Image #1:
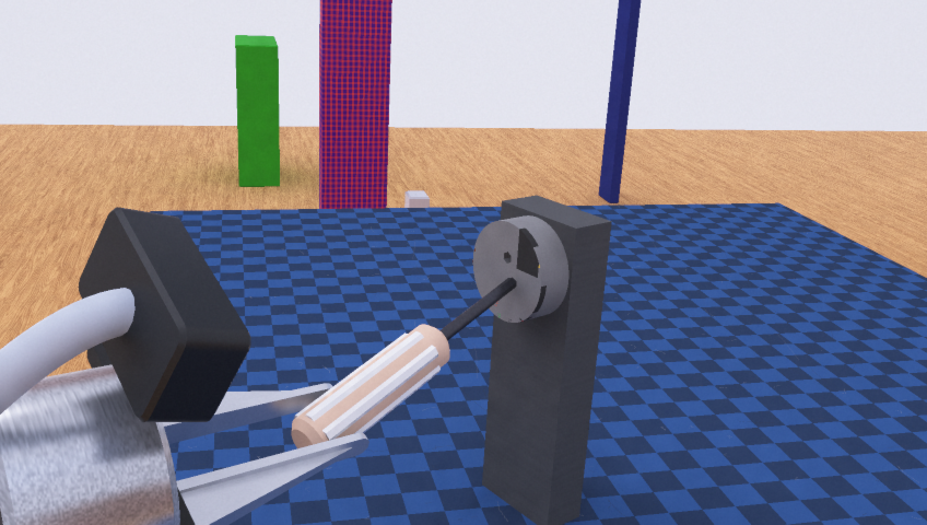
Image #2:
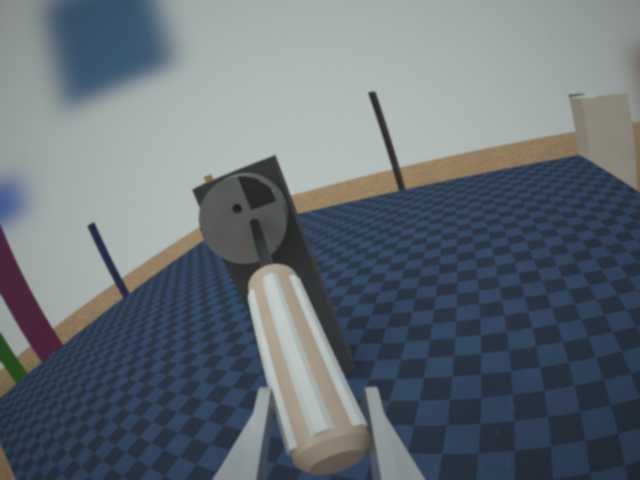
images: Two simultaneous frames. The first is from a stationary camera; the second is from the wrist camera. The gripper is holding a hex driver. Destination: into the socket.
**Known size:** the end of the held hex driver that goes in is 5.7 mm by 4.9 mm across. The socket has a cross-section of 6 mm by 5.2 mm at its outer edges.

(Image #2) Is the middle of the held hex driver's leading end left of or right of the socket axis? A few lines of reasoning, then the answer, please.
Tip at (254, 222), socket at (237, 208)
Gap along the axis ≈ 1.0 mm
Pushed straight in, it lands at (254, 222)
Its miss has a component of 16.4 px right
Scale that way ≈ 1.8 px/mm
Offset = 16.4 / 1.8 = 9.1 mm
Answer: Right

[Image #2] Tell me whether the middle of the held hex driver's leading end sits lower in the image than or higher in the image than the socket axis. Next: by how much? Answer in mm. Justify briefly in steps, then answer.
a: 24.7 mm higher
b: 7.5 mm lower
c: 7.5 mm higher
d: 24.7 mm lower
Tip at (254, 222), socket at (237, 208)
Gap along the axis ≈ 1.0 mm
Pushed straight in, it lands at (254, 222)
Its miss has a component of 13.4 px down in the image
Scale that way ≈ 1.79 px/mm
Offset = 13.4 / 1.79 = 7.5 mm
Answer: b

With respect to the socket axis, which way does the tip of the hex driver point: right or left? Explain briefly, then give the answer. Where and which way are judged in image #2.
Tip at (254, 222)
50 mm back along its center line: (270, 275)
If it were straight, that would be at (236, 255)
The difference has a component of 31.0 px right
At about 2.42 px/mm, that's 31.0 / 2.42 = 12.8 mm
Its back end leans asin(12.8 / 50) = 15° that way, so its tip points left
Answer: Left

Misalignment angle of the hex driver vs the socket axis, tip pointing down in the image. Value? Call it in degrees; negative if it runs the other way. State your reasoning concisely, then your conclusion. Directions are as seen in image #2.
Tip at (254, 222)
50 mm back along its center line: (270, 275)
If it were straight, that would be at (236, 255)
The difference has a component of 22.6 px down in the image
At about 2.28 px/mm, that's 22.6 / 2.28 = 9.9 mm
Its back end leans asin(9.9 / 50) = 11° that way, so its tip points up in the image
Answer: -11
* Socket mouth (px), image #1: (507, 257)
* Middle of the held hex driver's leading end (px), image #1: (512, 281)
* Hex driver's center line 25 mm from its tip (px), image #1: (479, 307)
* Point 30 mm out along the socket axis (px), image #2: (224, 223)
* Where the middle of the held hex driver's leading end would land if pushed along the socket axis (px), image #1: (514, 281)

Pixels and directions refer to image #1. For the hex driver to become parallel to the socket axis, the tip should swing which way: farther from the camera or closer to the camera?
Closer
